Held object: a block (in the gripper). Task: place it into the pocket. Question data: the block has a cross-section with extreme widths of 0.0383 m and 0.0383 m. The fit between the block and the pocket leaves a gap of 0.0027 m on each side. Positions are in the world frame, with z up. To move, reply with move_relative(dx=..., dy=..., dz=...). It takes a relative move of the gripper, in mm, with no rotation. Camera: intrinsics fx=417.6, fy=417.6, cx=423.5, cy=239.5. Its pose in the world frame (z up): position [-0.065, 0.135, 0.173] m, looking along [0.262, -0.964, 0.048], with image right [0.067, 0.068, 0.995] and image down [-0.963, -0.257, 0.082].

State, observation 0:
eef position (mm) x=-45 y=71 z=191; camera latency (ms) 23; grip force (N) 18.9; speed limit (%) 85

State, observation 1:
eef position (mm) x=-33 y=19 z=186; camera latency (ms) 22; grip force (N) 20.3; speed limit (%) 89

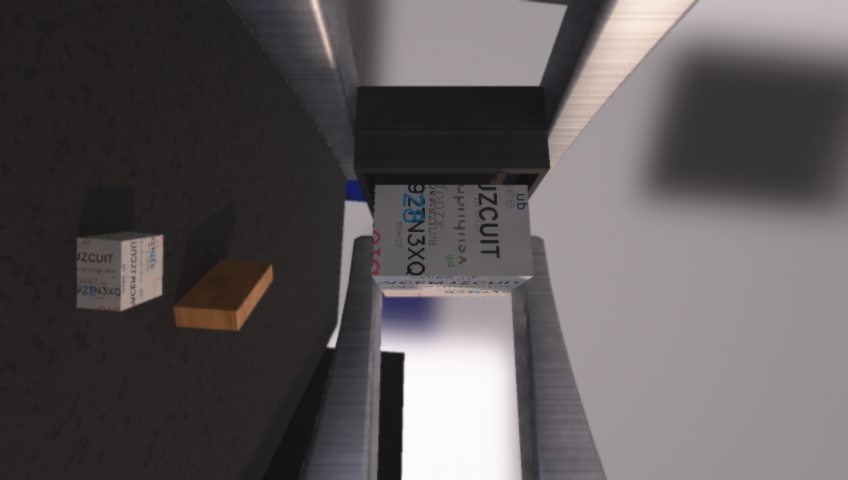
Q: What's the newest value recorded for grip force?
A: 20.3 N
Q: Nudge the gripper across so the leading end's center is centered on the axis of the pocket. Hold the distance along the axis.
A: move_relative(dx=0, dy=0, dz=0)
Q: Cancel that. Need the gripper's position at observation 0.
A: x=-45 y=71 z=191
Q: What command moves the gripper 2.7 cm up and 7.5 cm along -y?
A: move_relative(dx=0, dy=-75, dz=27)
